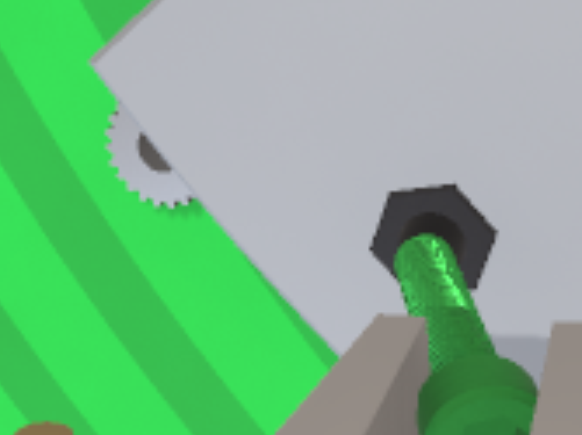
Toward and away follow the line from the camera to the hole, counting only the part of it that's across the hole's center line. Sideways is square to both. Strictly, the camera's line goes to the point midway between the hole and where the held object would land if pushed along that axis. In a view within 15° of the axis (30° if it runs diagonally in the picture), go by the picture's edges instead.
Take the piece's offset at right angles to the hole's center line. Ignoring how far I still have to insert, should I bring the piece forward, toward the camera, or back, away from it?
I should bring it forward.
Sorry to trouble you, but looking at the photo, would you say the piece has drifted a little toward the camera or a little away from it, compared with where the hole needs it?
away
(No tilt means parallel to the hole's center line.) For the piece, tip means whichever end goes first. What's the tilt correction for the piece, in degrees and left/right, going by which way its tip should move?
15.4° right
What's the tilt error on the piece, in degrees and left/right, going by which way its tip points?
15.4° left
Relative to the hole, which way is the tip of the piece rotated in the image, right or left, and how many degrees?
Left, 15.4 degrees
